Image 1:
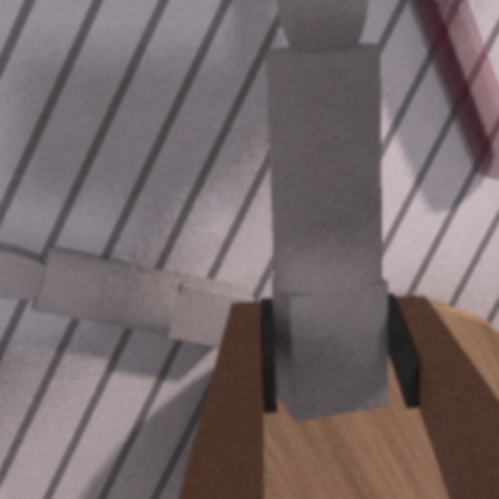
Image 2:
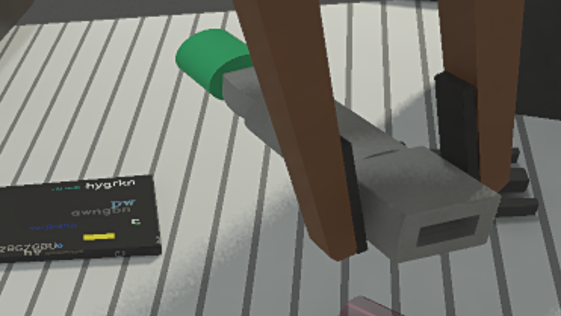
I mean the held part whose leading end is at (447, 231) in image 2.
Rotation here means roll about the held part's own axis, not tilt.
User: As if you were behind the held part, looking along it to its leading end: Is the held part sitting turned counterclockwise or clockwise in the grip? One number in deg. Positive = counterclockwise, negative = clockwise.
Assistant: 16

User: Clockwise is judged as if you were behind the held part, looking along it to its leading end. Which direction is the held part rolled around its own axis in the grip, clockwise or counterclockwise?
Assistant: Counterclockwise

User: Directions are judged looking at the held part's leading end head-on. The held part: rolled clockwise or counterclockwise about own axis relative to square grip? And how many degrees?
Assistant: Clockwise, 16°

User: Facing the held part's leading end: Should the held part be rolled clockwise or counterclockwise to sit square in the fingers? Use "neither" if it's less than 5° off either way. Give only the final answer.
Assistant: Counterclockwise
